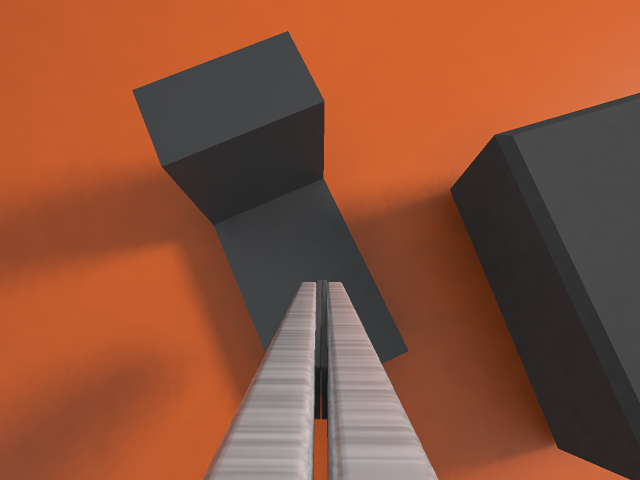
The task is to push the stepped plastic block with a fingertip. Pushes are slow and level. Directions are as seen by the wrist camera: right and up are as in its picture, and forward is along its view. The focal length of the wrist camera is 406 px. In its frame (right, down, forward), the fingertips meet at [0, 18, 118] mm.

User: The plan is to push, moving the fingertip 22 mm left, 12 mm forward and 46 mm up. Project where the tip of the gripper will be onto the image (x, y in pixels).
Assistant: [251, 152]

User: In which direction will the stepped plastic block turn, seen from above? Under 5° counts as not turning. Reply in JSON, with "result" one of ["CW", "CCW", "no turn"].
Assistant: {"result": "no turn"}

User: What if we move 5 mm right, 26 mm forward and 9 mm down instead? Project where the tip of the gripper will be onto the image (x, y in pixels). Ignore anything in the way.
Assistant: [336, 317]

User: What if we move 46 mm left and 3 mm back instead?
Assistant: [159, 304]

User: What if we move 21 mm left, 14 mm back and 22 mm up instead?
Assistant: [240, 225]

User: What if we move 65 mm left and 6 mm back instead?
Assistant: [84, 306]

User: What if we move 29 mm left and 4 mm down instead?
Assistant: [219, 317]
